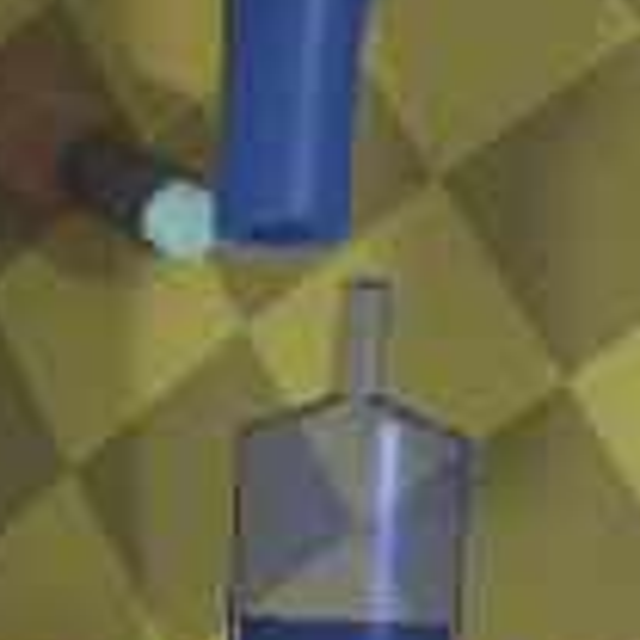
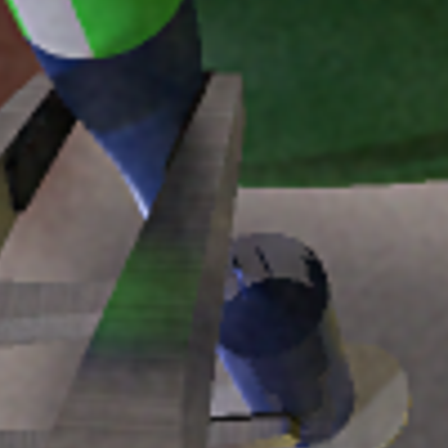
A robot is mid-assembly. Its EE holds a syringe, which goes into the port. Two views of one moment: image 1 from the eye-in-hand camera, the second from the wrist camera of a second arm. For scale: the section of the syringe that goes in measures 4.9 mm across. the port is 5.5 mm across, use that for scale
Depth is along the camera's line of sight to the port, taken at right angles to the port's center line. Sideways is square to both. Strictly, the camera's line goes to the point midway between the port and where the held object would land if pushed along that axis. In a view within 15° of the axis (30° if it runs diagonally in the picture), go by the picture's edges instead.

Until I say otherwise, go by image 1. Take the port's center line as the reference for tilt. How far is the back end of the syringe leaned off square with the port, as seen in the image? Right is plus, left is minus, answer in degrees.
-2°
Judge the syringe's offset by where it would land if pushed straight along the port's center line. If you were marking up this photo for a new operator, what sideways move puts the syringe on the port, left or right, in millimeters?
Left, 7 mm
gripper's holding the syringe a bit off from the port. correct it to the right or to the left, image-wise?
to the left
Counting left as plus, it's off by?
-7 mm
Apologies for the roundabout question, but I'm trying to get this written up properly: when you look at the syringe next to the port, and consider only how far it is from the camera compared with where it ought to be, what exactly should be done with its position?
Move it closer to the camera
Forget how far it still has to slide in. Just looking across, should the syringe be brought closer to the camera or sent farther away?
closer
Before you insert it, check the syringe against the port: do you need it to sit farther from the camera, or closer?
Closer
